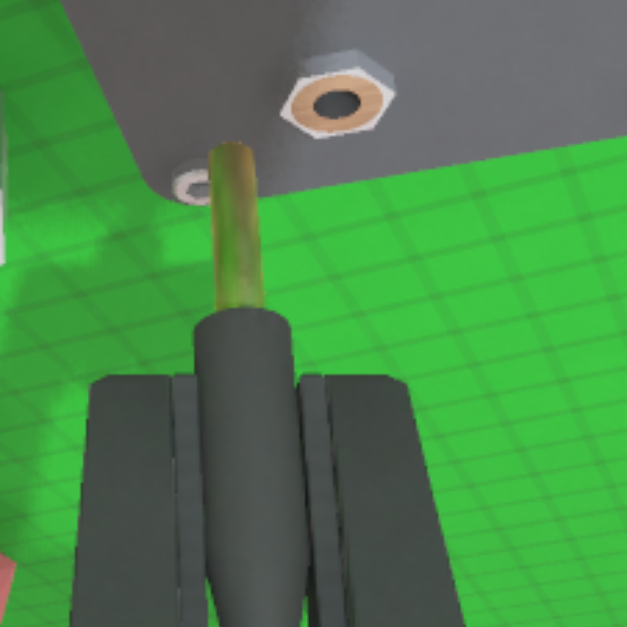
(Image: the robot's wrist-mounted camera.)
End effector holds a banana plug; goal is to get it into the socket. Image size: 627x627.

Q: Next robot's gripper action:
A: Shift the banana plug 9.5 mm to the right and 2.1 mm further from the camera. Then guide it straight in.
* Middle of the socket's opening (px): (337, 104)
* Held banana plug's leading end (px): (230, 151)
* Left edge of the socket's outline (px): (313, 106)
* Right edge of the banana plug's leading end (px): (246, 150)
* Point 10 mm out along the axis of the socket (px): (347, 197)
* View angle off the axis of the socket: 52 degrees
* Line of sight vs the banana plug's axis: 53 degrees
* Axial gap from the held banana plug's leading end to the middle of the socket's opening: 5.5 mm
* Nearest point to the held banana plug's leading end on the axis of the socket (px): (342, 154)
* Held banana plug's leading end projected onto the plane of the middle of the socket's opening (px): (227, 101)
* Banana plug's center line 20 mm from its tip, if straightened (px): (243, 355)
